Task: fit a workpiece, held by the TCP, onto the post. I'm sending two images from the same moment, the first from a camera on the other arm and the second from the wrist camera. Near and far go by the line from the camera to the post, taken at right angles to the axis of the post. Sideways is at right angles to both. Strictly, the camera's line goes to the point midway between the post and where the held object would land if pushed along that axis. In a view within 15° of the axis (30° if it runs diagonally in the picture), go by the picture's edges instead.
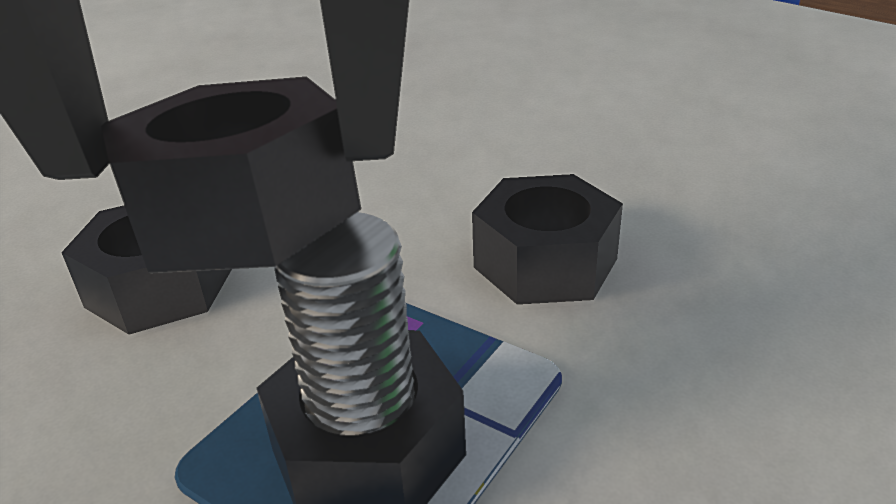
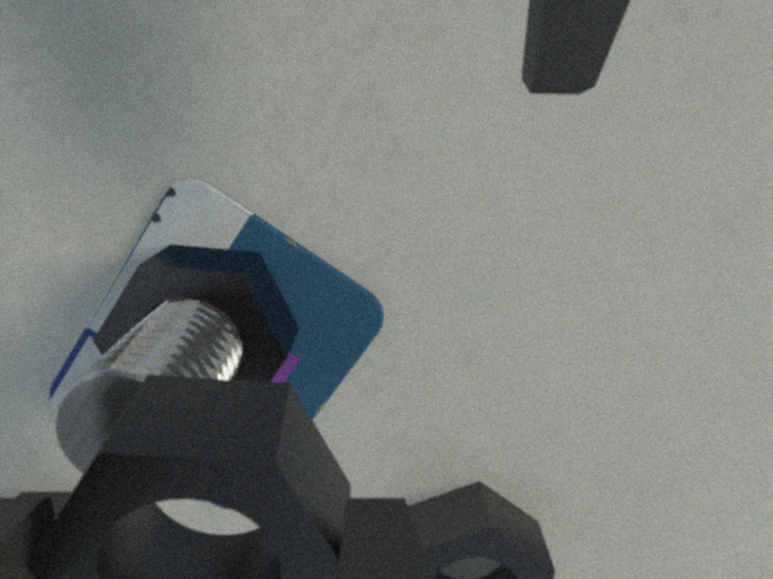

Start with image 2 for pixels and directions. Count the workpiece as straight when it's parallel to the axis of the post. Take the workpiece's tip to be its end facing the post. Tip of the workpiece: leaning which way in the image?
Left
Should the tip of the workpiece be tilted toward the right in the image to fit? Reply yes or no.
yes
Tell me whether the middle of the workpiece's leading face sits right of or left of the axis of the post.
Right
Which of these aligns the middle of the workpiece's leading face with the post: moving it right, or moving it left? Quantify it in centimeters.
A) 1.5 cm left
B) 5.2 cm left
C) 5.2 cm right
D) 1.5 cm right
A
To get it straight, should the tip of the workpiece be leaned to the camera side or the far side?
Lean it 2.1° to the far side.
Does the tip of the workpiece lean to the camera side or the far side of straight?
It leans to the camera side, by 2.1°.
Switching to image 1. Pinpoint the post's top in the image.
(336, 242)
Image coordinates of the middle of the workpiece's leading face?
(246, 217)
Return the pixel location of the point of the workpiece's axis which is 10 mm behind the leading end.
(231, 158)
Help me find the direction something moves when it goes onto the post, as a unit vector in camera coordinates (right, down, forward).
[0.04, 0.82, 0.57]
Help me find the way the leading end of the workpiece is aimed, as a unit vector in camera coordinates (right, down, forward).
[0.10, 0.86, 0.50]
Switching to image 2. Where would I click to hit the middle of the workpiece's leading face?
(220, 476)
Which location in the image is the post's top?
(120, 434)
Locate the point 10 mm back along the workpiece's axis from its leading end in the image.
(204, 528)
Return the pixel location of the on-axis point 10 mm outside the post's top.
(86, 474)
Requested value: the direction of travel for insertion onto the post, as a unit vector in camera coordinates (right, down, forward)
[0.01, -0.29, 0.96]
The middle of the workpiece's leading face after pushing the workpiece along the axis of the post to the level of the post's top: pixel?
(223, 469)
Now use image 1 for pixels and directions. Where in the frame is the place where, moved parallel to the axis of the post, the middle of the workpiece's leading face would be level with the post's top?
(249, 227)
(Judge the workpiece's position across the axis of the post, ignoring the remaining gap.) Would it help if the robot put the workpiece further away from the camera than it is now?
No
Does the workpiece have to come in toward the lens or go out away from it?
in
